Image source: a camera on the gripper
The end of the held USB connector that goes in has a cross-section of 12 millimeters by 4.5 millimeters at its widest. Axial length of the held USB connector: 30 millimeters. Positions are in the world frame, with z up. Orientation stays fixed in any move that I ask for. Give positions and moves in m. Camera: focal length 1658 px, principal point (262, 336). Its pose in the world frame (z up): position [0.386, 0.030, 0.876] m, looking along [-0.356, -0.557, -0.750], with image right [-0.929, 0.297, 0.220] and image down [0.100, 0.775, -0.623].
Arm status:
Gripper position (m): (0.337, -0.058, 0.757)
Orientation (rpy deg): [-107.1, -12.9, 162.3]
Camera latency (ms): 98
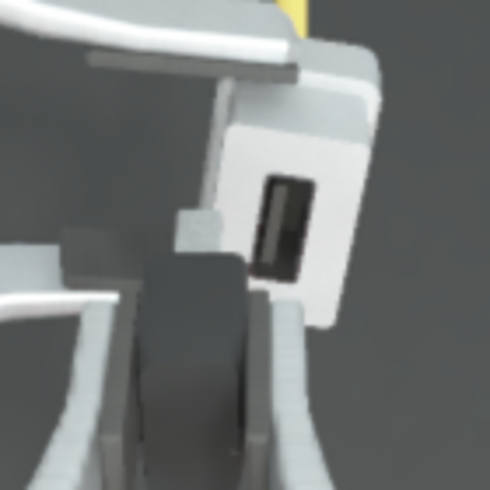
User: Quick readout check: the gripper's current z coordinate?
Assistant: 0.757 m
